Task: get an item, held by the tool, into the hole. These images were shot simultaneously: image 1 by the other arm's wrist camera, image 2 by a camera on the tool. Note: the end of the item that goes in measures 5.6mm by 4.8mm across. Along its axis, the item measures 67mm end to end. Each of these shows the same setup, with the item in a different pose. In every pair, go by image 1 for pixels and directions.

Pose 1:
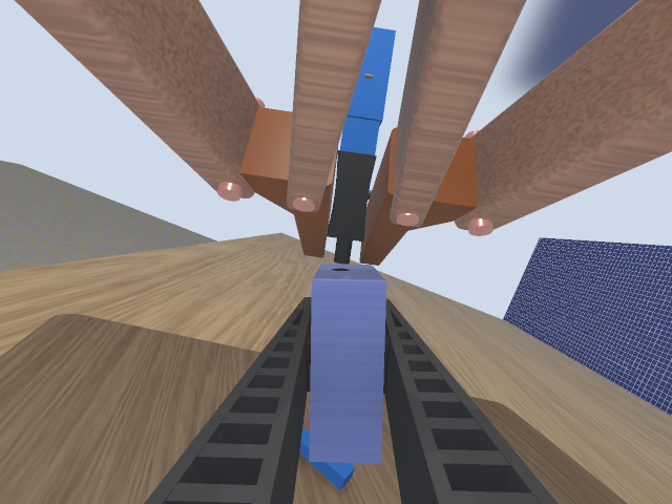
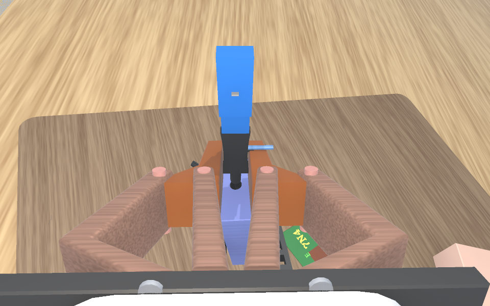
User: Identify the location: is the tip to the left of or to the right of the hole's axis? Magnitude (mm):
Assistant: Right, 0.1 mm
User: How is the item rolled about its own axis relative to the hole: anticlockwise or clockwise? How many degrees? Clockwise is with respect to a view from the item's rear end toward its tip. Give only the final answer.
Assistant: Anticlockwise, 1 degree
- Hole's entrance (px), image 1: (340, 269)

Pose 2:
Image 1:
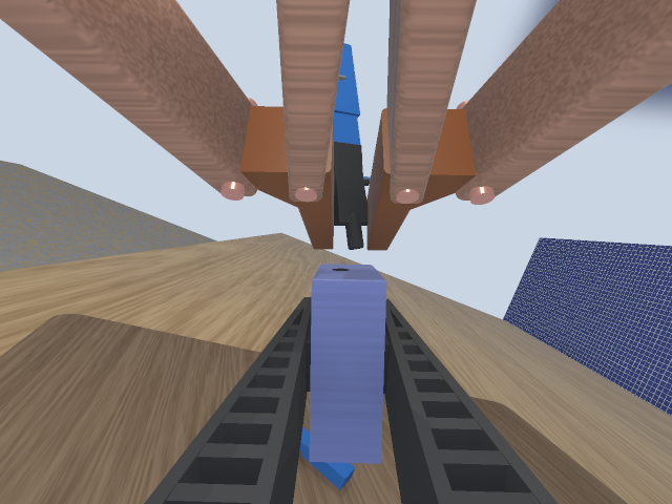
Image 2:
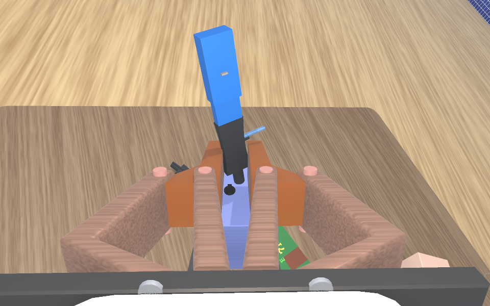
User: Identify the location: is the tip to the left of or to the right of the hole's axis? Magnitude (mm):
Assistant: Right, 4.4 mm
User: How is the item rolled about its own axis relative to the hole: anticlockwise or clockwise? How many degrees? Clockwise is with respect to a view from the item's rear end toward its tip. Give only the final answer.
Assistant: Anticlockwise, 28 degrees
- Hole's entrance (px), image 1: (340, 269)

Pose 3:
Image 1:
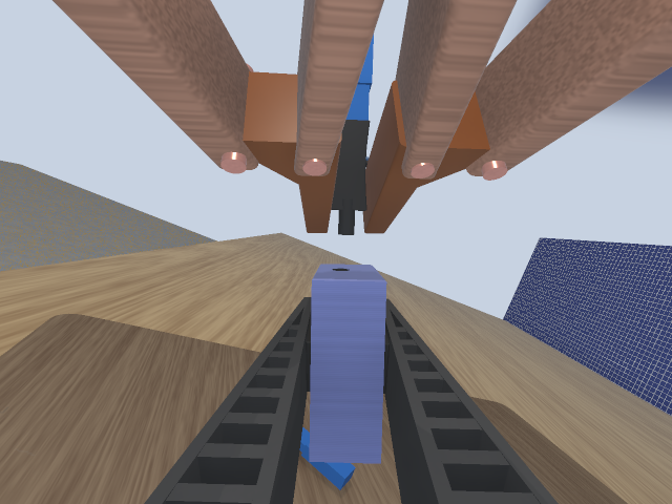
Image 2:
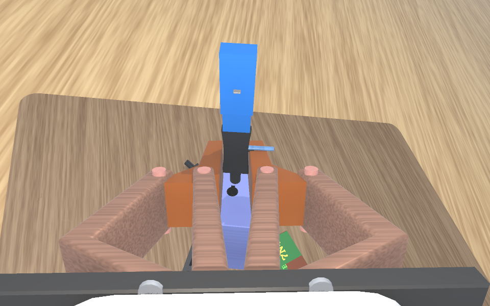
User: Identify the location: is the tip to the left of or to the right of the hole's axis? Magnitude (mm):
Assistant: Right, 1.4 mm
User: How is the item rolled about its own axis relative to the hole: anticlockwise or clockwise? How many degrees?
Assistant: Anticlockwise, 3 degrees
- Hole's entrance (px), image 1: (340, 269)

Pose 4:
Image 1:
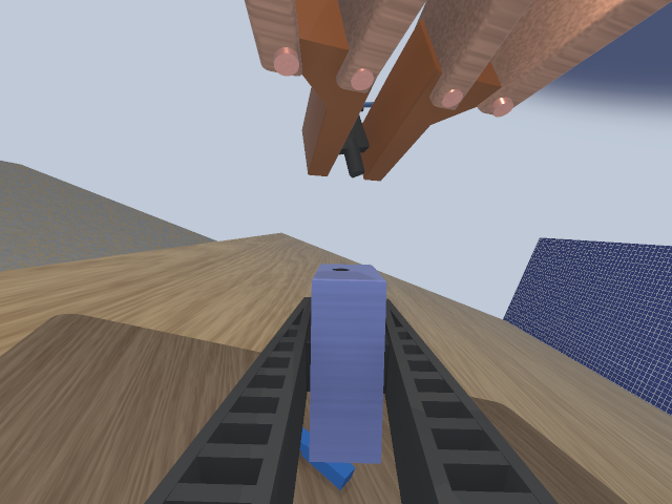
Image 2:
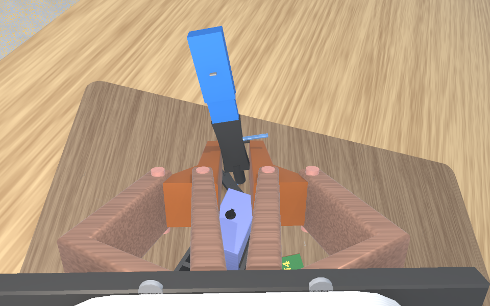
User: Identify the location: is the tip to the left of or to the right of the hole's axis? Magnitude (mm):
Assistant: Right, 4.3 mm
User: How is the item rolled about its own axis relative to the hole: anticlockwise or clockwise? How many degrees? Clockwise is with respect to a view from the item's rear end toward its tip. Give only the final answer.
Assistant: Anticlockwise, 22 degrees
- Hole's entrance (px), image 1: (340, 269)

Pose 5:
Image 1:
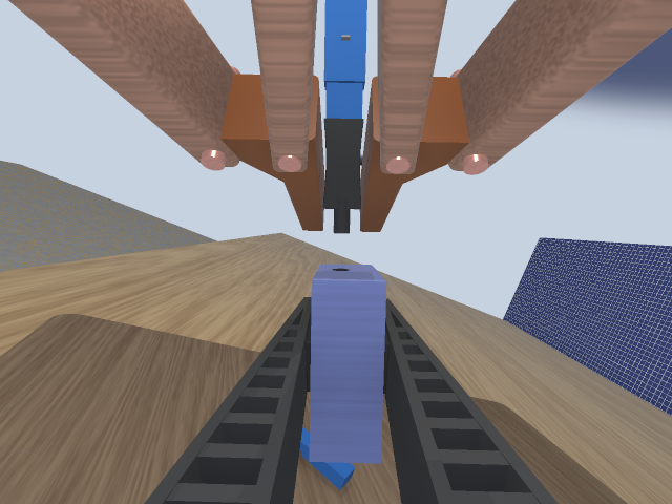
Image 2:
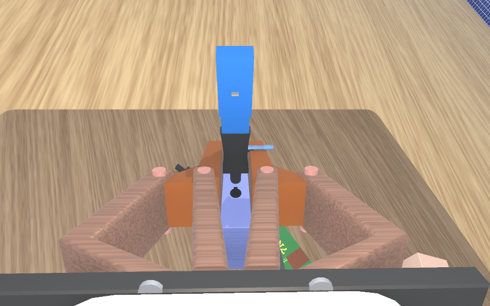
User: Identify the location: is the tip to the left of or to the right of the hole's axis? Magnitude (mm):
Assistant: 0.0 mm
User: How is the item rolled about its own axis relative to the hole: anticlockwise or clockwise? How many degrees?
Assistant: 0 degrees
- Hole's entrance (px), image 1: (340, 269)

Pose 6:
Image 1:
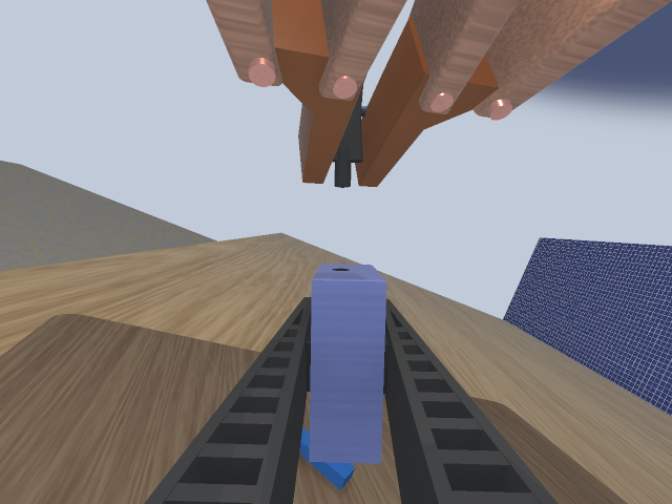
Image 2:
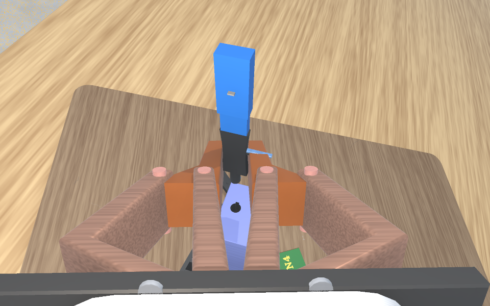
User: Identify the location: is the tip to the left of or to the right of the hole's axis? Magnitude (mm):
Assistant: 0.0 mm
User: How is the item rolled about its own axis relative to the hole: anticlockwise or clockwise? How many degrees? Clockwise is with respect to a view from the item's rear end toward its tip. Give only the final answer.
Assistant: 0 degrees
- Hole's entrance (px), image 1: (340, 269)
